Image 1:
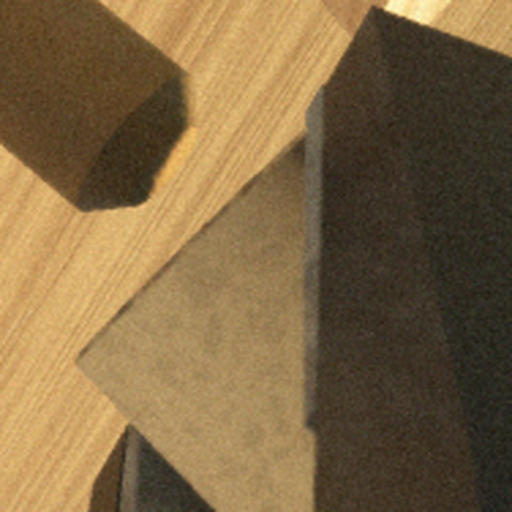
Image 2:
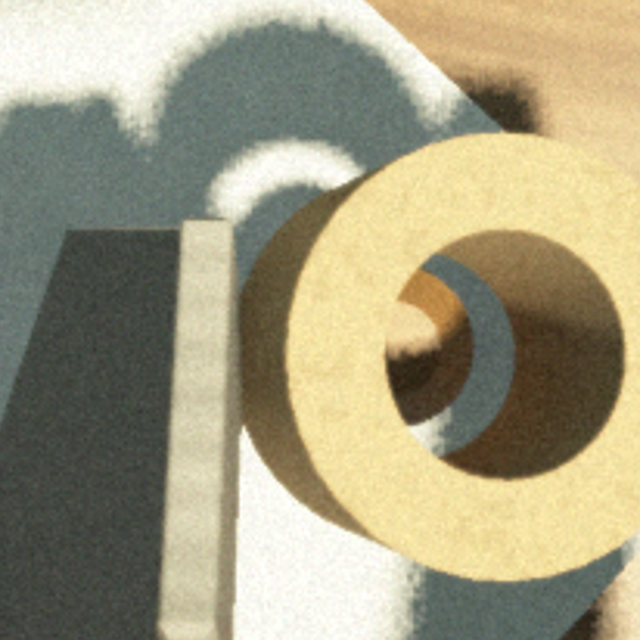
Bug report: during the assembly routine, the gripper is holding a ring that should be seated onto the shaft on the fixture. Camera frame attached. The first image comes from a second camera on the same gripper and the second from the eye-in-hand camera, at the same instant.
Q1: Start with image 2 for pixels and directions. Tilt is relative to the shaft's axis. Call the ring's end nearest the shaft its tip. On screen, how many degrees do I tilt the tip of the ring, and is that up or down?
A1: 4°, up
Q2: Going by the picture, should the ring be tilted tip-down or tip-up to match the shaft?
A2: tip-up
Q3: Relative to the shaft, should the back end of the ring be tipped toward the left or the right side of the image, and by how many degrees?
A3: Toward the left side, 11 degrees
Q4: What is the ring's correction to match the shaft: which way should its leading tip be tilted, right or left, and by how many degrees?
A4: Right, 11 degrees
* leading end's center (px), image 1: (210, 225)
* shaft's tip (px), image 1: (164, 167)
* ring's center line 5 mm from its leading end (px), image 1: (278, 295)
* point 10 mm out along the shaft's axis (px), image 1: (313, 290)
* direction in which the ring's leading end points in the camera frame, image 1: [-0.70, -0.71, 0.05]
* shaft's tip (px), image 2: (393, 349)
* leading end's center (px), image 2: (413, 354)
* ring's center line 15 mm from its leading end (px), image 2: (486, 354)
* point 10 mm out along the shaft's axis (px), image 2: (396, 362)
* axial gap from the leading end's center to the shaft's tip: 0.004 m
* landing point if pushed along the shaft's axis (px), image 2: (411, 349)
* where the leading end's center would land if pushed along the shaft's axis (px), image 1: (156, 181)
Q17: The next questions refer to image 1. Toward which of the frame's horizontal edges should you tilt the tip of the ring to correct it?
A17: Toward the bottom edge
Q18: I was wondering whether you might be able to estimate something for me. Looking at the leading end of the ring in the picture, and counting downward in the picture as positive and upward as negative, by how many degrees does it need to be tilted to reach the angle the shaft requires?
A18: +6°
